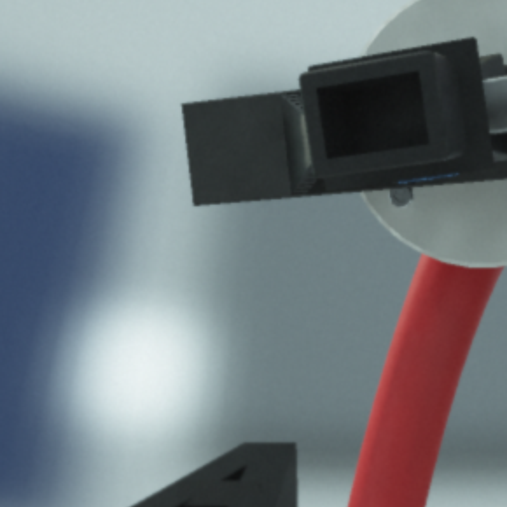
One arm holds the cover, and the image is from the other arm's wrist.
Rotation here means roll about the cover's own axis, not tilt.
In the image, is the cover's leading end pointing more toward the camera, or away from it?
toward
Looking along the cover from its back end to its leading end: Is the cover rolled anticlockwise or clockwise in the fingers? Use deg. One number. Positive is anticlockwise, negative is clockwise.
-2.7
